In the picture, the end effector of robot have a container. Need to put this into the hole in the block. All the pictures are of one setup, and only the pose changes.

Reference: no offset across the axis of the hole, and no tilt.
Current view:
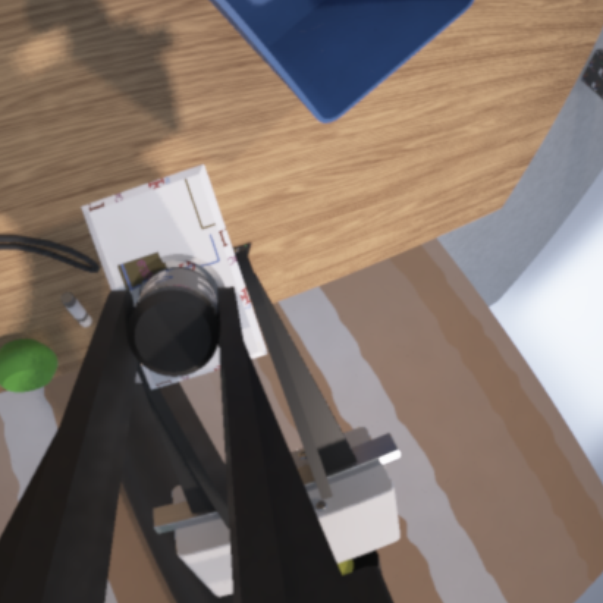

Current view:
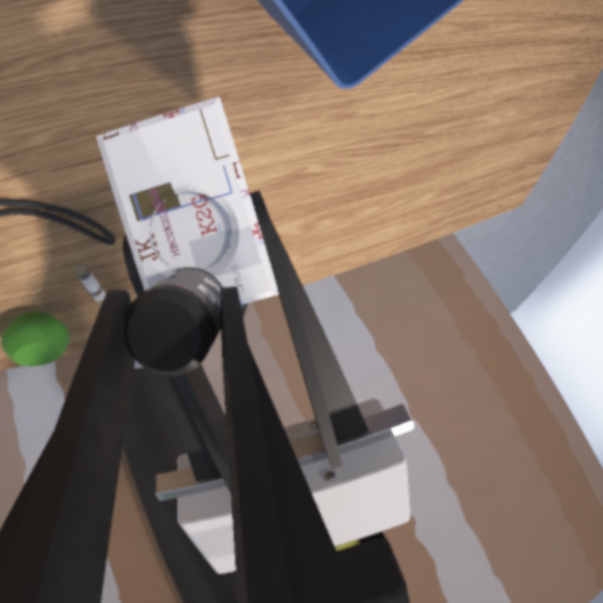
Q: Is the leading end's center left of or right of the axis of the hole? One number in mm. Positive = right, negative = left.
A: +1
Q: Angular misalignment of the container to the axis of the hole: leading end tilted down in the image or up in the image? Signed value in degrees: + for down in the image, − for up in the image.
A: 0
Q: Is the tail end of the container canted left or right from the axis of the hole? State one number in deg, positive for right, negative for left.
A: -9
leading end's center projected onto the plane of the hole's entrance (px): (192, 301)
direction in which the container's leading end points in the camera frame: [0.19, -0.09, 0.98]

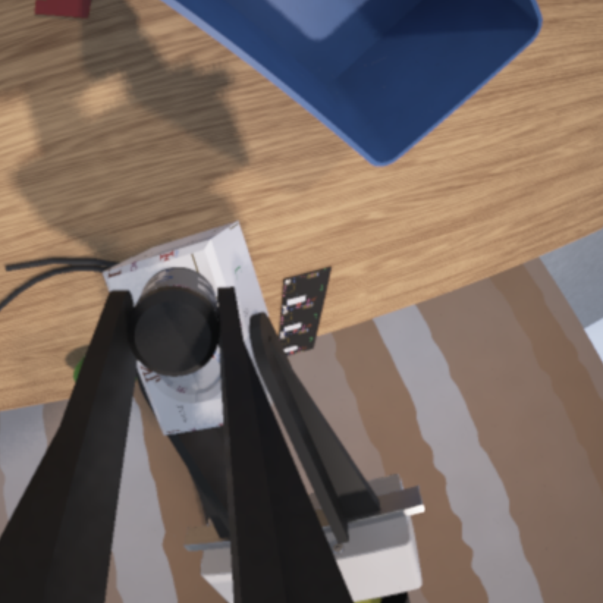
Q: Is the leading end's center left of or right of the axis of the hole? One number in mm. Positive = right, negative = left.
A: 0
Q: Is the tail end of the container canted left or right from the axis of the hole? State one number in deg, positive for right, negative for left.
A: +14
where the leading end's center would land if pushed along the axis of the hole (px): (185, 295)
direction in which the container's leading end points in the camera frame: [0.00, -0.10, 0.99]

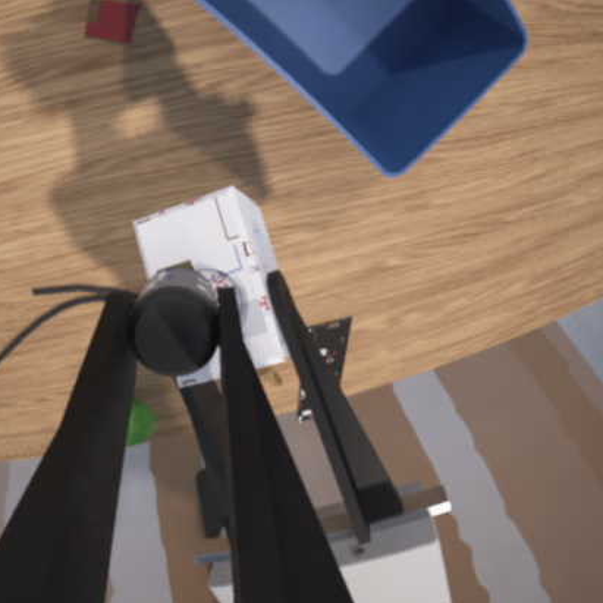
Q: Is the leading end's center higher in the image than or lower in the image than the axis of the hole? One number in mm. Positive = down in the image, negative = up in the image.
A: -2
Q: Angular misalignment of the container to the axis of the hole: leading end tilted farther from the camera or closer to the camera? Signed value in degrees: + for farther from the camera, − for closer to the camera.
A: +14
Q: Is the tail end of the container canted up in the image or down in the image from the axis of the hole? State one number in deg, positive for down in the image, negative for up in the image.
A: +15
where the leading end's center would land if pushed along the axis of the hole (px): (199, 298)
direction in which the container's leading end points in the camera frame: [0.00, -0.10, 0.99]
